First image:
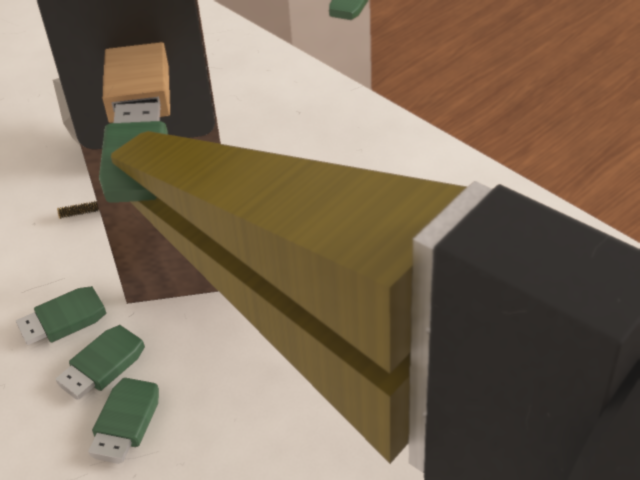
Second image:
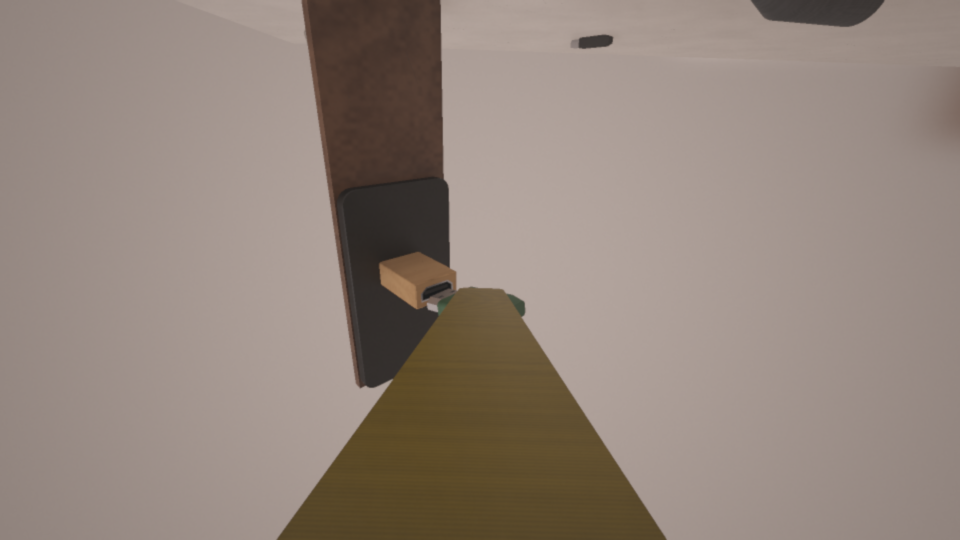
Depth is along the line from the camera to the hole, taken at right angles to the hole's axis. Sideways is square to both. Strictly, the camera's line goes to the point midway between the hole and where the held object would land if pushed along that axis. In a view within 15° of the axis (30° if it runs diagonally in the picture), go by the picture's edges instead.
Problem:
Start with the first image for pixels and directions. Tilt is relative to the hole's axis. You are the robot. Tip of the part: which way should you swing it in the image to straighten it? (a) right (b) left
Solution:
b
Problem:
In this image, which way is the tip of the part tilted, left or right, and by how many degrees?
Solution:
Right, 4 degrees
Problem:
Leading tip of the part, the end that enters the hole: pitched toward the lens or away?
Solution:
Toward the lens
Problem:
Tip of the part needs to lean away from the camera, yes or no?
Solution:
Yes
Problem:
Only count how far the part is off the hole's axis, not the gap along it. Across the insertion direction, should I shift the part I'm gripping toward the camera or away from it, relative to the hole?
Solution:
I should shift it away from the camera.
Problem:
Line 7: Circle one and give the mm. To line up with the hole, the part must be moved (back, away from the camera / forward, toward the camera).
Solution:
Back, away from the camera, 2.0 mm
